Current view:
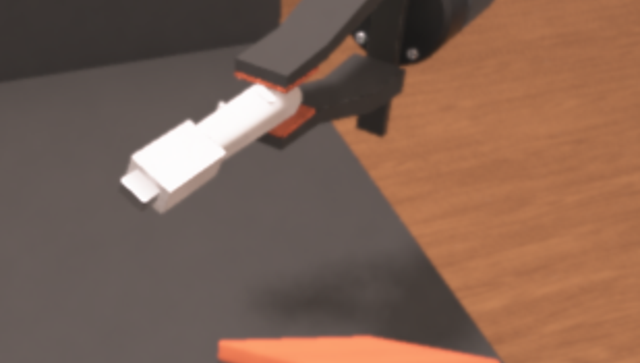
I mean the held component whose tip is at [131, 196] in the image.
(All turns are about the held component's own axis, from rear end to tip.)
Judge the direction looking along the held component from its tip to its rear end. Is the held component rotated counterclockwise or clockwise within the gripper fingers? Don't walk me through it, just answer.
clockwise
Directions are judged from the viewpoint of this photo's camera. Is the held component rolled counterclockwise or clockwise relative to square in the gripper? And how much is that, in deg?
clockwise, 21°
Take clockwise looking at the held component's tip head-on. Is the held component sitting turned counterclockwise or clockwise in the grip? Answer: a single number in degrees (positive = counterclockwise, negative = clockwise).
-21
